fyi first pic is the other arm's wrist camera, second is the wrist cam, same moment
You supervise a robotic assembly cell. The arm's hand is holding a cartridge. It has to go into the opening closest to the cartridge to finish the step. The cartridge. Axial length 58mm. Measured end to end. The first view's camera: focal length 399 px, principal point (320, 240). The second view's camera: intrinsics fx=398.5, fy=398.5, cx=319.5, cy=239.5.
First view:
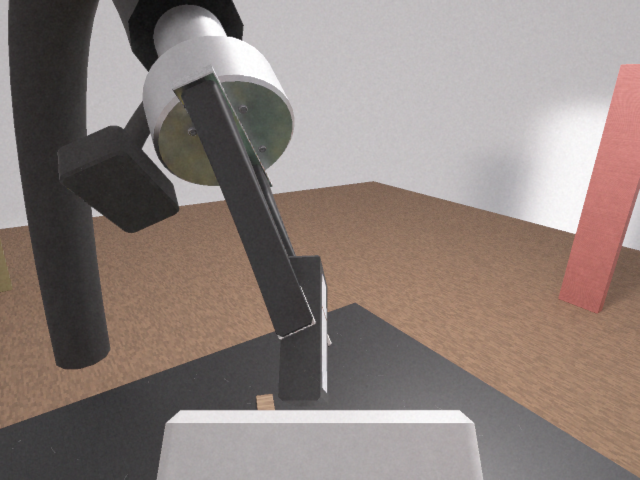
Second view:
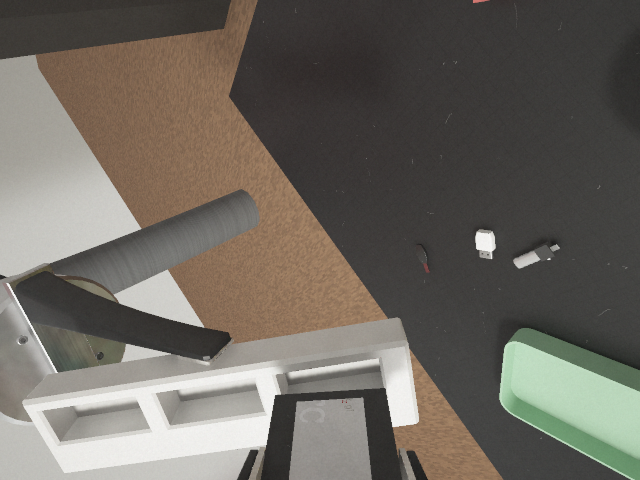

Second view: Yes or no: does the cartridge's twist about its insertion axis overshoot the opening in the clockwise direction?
Yes
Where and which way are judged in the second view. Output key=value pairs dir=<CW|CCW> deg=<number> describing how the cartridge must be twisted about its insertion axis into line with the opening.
dir=CCW deg=5.5
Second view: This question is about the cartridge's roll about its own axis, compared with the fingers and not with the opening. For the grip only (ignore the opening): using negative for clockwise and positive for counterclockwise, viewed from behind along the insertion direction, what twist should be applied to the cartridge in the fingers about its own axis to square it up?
-4.9°
